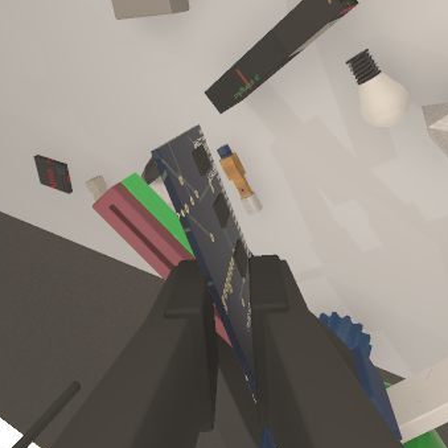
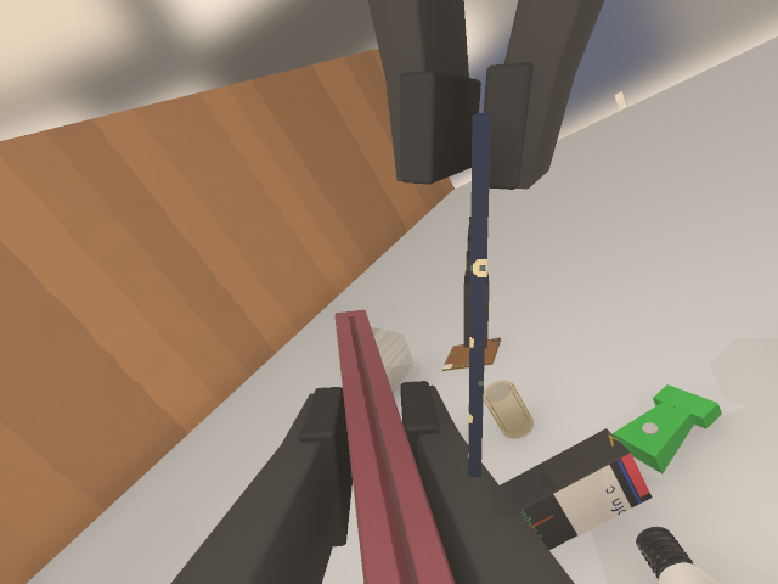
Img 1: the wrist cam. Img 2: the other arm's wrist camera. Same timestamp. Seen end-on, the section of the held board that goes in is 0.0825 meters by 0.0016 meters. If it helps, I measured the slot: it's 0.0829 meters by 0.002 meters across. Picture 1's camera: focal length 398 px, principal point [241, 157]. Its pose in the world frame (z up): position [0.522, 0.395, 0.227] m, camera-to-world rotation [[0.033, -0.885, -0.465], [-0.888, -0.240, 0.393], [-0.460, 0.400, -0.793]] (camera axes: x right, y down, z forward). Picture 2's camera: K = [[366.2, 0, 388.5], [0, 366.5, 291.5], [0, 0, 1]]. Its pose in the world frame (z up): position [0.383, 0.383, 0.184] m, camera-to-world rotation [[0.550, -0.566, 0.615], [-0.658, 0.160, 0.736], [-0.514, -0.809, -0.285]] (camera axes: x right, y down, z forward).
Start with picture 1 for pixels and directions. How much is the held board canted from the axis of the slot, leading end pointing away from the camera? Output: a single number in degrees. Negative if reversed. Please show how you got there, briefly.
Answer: Leading end at [247, 252]
30 mm back along its center line: [238, 308]
If it were straight, that would be at [239, 306]
The difference has a component of 2.3 px away from the camera
At about 3.99 px/mm, that's 2.3 / 3.99 = 0.6 mm
Its tail end leans asin(0.6 / 30) = 1° that way, so its leading end points towards the camera
Answer: -1
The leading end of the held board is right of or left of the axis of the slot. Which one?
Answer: right
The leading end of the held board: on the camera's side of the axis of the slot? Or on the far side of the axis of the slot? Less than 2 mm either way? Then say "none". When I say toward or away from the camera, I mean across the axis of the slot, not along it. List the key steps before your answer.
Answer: Picture 1: leading end at [247, 252], slot at [197, 293]
Picture 2: leading end at [474, 331], slot at [366, 387]
Let g be the gap along the axis, d the offset away from picture 1's camera, and s the offset to the right in picture 1
s ≈ 11.9 mm
In picture 1 it looks -15.8 mm out along the axis: 0.51 g + 0.86 d - 0.07 s = -15.8
In picture 2 it looks 9.9 mm out along the axis: 0.83 g - 0.33 d - 0.45 s = 9.9
Solving: g = 9.3 mm, d = -22.9 mm
Answer: camera's side
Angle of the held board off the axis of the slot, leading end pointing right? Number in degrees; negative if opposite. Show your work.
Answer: Leading end at [247, 252]
30 mm back along its center line: [238, 308]
If it were straight, that would be at [239, 306]
The difference has a component of 0.6 px left
At about 4.37 px/mm, that's 0.6 / 4.37 = 0.1 mm
Its tail end leans asin(0.1 / 30) = 0° that way
Answer: 0
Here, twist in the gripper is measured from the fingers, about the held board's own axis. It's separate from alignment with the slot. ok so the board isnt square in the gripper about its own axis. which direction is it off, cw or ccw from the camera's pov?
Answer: ccw
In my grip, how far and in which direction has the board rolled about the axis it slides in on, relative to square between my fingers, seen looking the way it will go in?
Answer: 17° counterclockwise
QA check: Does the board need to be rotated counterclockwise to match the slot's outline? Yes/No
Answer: Yes
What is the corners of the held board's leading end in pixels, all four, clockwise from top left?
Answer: [196, 132], [201, 130], [293, 361], [288, 363]
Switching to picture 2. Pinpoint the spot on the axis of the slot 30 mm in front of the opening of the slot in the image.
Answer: [356, 254]
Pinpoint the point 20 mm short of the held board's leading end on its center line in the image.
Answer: [475, 245]
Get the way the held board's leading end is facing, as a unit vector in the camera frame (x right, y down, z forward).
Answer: [0.07, 0.94, 0.34]
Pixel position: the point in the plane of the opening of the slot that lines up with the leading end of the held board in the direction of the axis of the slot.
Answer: [473, 366]
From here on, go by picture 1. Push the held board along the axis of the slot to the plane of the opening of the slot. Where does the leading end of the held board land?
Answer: [248, 241]
